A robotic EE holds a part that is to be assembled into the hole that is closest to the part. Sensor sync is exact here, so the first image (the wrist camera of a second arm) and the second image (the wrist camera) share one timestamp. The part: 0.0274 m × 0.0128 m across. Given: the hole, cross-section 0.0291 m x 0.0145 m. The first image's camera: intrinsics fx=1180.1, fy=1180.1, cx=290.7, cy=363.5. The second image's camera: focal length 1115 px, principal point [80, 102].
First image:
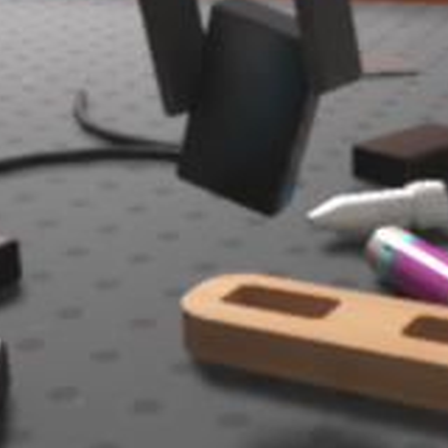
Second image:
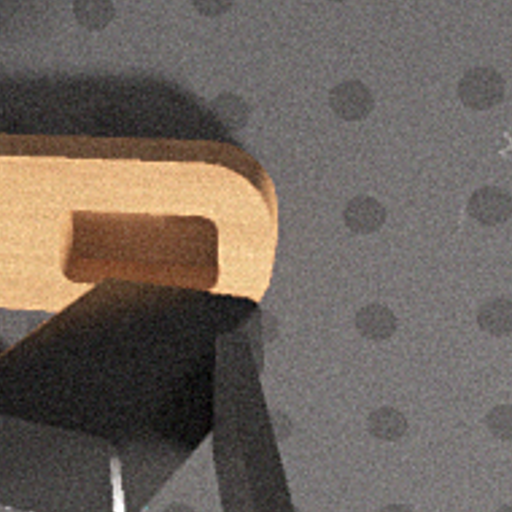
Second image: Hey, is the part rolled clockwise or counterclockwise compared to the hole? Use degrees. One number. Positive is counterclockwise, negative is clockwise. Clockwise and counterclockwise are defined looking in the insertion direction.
+4
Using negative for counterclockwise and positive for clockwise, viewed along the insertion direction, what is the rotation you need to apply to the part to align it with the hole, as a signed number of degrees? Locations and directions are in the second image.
+4°
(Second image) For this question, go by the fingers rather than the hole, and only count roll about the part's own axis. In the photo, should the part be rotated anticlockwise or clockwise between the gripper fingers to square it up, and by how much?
It should be rotated 6° clockwise between the fingers.
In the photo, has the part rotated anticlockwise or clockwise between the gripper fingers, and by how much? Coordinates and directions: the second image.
It has rotated 6° anticlockwise between the fingers.
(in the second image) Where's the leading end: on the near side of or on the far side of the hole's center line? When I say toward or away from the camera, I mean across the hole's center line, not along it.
Near side
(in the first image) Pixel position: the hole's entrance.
[280, 301]
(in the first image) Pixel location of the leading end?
[233, 190]
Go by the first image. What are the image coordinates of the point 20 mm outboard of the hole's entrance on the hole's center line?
[279, 225]
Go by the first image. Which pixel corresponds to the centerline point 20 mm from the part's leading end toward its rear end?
[251, 116]
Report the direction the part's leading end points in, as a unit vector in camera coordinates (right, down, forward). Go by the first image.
[-0.24, 0.78, 0.57]
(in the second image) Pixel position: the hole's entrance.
[137, 250]
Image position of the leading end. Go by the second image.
[180, 323]
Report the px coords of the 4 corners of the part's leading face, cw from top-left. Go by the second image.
[104, 279], [257, 300], [262, 371], [110, 345]
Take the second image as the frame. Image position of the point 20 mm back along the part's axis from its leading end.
[117, 381]
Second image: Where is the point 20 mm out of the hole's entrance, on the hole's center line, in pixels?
[114, 302]
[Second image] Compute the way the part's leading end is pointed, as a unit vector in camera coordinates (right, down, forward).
[0.51, -0.24, 0.82]
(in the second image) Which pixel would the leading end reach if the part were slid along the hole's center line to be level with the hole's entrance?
[204, 247]
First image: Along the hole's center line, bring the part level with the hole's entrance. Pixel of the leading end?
[236, 294]
